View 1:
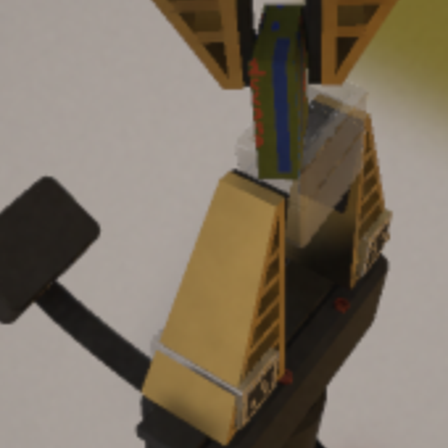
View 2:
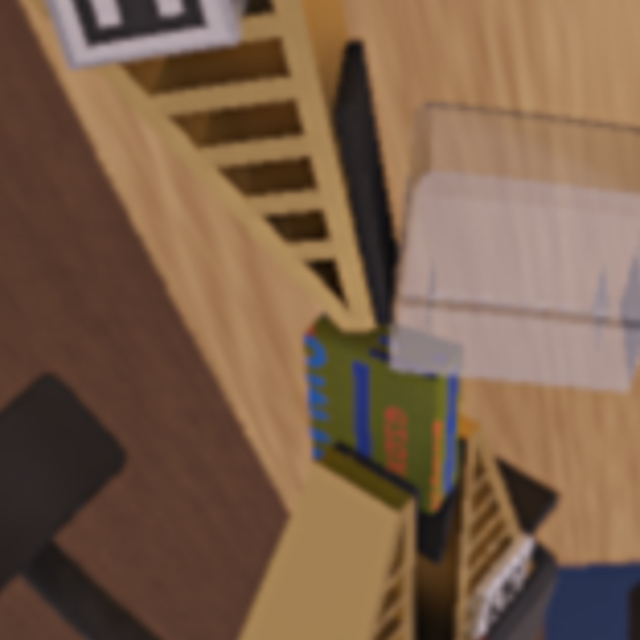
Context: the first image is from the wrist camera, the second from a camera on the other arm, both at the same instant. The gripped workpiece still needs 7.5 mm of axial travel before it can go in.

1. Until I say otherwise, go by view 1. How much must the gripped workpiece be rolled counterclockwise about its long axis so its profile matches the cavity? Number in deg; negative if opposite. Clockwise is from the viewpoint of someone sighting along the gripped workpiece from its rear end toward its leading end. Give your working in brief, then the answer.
Across its leading end, its midline runs from (268, 146) to (301, 147)
Matched to the cavity, that would run from (270, 141) to (298, 152)
So it's rolled about 26° counterclockwise
So: -26

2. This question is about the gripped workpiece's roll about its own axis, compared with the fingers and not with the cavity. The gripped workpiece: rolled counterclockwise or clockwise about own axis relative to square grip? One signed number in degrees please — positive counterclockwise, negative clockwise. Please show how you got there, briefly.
Across its leading end, its midline runs from (268, 146) to (301, 147)
Square in the fingers, that would run from (267, 147) to (301, 145)
So it's rolled about 7° clockwise
So: -7

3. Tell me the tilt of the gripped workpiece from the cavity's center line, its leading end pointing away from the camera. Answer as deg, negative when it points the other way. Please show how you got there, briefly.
If it were straight, the gripped workpiece would be seen about 43° from end-on
It's seen about 49° from end-on
Its rear end leans 49 - 43 = 6° away from the camera, so its leading end points towards the camera
So: -6

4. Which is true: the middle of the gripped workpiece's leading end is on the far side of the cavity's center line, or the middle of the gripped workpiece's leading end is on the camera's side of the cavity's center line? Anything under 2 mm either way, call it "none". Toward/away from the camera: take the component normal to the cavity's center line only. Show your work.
View 1: leading end at (284, 146), cavity at (303, 115)
View 2: leading end at (382, 335), cavity at (508, 333)
Let g be the gap along the axis, d the offset away from view 1's camera, and s the offset to the right in view 1
s ≈ -4.3 mm
In view 1 it looks -6.5 mm out along the axis: 0.71 g + 0.71 d + 0.01 s = -6.5
In view 2 it looks -17.1 mm across the axis (right is positive): 0.92 d + 0.39 s = -17.1
Solving: g = 7.7 mm, d = -16.8 mm
So: camera's side
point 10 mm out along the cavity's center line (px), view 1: (302, 83)
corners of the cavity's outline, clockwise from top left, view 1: (310, 80), (343, 94), (295, 152), (260, 137)
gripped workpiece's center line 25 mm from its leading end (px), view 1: (279, 46)
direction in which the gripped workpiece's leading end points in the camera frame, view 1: [0.06, 0.64, 0.77]
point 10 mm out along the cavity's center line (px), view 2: (497, 385)
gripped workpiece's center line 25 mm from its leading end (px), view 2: (384, 460)
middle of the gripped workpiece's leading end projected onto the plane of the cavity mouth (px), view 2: (387, 295)
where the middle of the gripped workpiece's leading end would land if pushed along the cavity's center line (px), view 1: (285, 170)
